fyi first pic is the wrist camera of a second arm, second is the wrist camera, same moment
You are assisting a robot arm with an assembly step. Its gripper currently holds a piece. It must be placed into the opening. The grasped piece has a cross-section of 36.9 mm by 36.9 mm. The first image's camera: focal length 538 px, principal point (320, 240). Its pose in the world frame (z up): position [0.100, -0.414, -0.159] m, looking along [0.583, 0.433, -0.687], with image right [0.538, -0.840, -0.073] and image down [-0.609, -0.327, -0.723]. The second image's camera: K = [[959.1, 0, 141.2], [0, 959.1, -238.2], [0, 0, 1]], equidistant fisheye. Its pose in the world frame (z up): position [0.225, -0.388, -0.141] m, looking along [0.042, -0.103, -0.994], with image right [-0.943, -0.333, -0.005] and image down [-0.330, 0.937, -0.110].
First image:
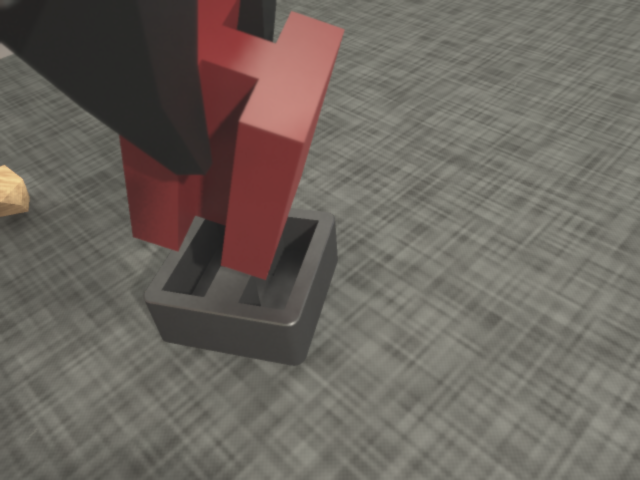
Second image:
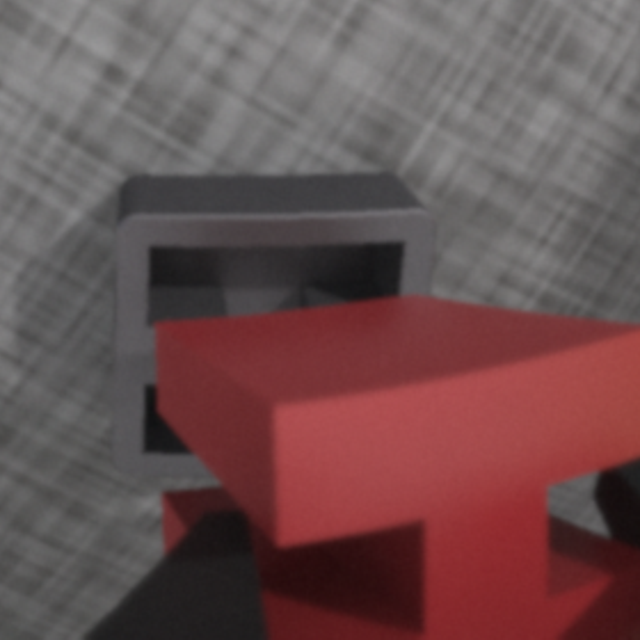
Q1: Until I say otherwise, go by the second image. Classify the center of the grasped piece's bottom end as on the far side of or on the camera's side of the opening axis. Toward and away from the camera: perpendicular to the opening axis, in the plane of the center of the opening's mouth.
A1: far side
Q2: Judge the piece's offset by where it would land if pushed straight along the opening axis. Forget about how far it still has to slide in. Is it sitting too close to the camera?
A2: No
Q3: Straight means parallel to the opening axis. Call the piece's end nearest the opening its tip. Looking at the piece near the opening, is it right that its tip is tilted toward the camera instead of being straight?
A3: No
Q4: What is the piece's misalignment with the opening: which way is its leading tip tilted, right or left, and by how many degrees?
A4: Left, 14 degrees
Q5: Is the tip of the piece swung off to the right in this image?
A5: No.
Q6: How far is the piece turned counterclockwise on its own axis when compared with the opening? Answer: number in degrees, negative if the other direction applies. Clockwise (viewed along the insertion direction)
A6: 2
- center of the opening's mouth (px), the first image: (244, 253)
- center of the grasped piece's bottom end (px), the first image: (222, 206)
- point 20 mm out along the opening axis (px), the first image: (232, 204)
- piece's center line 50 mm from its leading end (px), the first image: (238, 67)
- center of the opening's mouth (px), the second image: (271, 355)
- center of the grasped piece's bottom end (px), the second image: (295, 436)
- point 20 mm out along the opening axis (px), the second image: (289, 423)
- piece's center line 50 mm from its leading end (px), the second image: (465, 548)
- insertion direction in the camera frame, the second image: [0.01, 0.11, 0.99]
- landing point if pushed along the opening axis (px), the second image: (277, 369)
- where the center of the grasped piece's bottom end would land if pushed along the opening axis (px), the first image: (235, 254)
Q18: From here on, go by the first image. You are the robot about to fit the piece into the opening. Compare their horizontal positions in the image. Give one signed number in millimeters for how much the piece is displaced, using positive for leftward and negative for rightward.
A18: +3 mm
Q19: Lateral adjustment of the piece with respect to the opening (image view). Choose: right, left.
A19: Right
